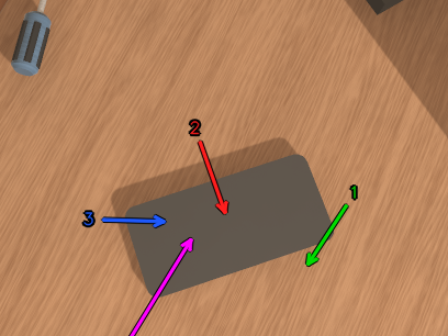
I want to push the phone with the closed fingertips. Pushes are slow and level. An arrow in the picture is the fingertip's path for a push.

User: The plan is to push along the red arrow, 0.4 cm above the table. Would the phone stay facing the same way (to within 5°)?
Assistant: Yes.
